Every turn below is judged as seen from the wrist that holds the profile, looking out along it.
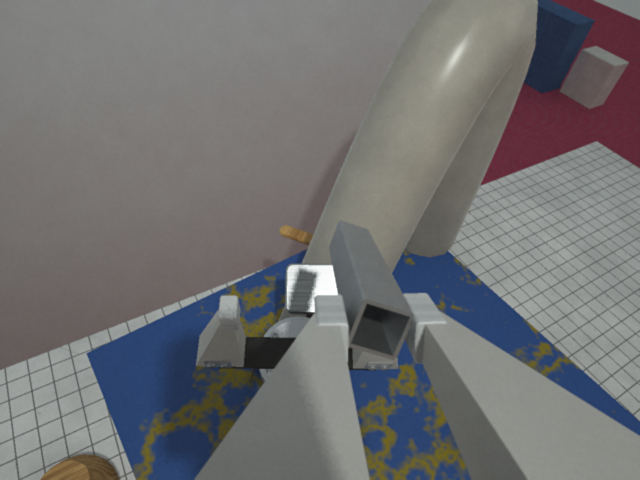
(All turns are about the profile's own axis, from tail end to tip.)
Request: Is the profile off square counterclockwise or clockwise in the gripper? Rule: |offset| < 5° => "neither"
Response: Clockwise
